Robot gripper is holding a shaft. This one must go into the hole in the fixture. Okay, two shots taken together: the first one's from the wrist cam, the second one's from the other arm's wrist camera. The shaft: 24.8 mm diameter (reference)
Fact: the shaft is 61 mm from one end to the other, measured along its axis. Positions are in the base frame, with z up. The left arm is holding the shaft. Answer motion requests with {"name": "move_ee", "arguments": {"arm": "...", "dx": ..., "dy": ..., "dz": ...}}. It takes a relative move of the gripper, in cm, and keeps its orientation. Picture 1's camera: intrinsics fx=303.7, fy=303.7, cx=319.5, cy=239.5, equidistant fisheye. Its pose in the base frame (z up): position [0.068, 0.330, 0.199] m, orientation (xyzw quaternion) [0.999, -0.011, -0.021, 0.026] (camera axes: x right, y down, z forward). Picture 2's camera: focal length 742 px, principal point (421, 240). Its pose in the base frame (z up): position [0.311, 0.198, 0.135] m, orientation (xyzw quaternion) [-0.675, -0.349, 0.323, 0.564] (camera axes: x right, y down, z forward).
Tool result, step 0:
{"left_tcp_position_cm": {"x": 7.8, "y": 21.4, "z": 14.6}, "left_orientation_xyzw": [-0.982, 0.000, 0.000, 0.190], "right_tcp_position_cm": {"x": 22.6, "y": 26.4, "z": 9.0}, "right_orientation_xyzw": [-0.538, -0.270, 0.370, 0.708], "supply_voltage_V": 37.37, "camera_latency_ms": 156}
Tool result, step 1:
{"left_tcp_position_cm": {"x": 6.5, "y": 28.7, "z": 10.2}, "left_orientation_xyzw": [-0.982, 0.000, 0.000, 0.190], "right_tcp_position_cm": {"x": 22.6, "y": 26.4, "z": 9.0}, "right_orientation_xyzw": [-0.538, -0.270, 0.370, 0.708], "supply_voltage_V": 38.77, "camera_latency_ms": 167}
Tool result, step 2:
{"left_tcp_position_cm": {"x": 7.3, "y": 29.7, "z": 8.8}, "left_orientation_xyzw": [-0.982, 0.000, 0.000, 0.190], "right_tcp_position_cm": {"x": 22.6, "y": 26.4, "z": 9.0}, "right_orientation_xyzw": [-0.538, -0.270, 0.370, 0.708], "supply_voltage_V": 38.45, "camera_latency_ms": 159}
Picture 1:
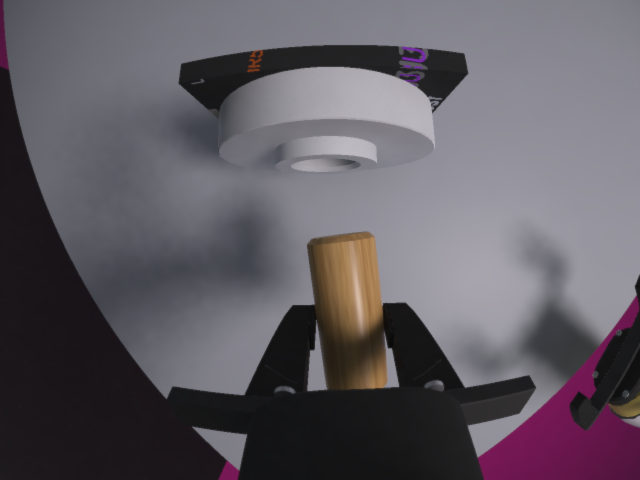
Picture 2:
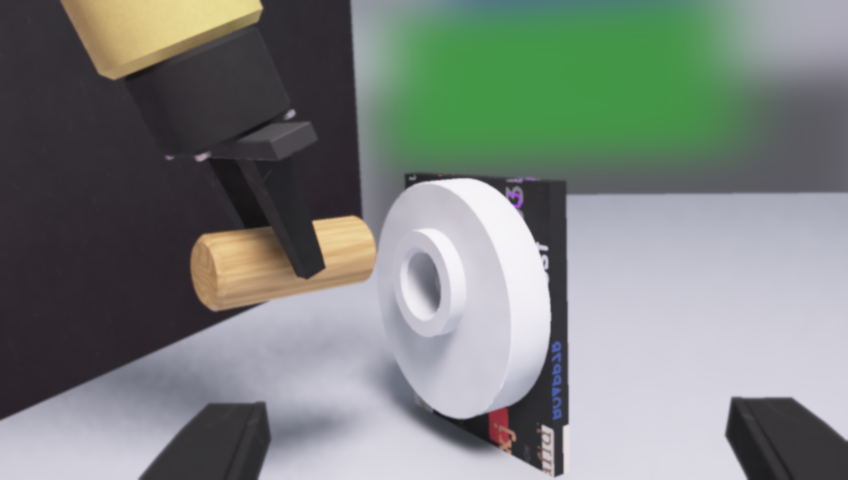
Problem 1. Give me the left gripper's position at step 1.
{"x": 6.5, "y": 28.7, "z": 10.2}
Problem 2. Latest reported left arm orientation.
[-0.982, 0.000, 0.000, 0.190]
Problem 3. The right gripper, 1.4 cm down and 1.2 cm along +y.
{"name": "move_ee", "arguments": {"arm": "right", "dx": 0.0, "dy": 1.2, "dz": -1.4}}
